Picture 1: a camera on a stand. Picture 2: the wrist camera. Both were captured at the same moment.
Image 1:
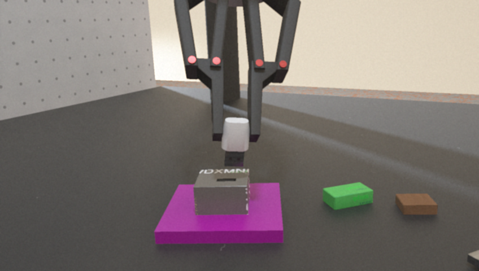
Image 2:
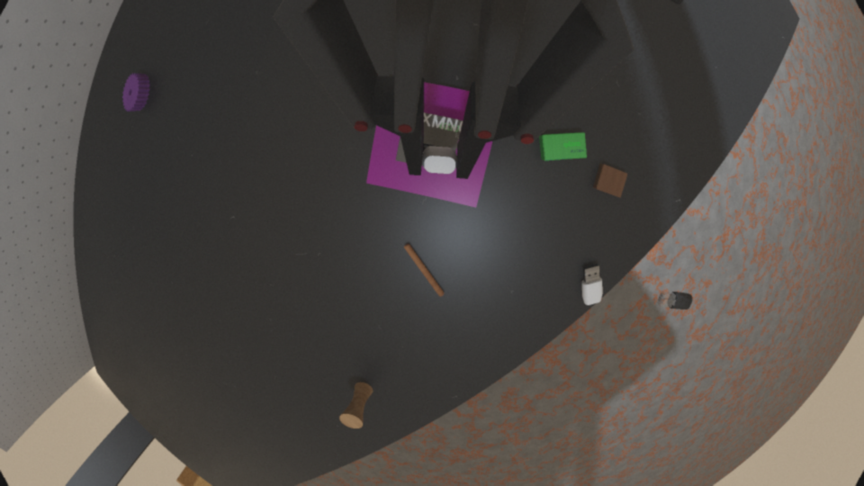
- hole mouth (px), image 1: [226, 179]
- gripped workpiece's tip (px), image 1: [233, 165]
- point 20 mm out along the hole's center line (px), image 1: [224, 150]
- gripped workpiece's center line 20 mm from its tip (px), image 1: [235, 136]
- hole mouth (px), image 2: [431, 149]
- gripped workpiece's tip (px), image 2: [439, 150]
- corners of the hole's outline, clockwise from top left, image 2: [422, 142], [443, 147], [441, 155], [420, 151]
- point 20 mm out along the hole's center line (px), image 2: [427, 150]
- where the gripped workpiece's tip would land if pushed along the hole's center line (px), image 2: [440, 149]
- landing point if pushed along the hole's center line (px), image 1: [234, 179]

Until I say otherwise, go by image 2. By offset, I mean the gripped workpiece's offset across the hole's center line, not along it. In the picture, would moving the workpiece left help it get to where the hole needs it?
Yes

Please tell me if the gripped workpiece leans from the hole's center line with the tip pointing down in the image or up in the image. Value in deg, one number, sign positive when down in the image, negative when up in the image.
-10

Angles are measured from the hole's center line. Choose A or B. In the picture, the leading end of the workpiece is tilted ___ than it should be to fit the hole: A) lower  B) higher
B

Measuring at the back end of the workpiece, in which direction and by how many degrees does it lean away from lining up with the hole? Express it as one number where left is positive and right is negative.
-5°

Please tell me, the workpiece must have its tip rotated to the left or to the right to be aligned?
To the right.

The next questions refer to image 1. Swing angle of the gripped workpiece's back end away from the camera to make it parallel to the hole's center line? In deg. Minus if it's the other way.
+10

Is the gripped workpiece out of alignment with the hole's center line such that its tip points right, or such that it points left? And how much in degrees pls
6° left
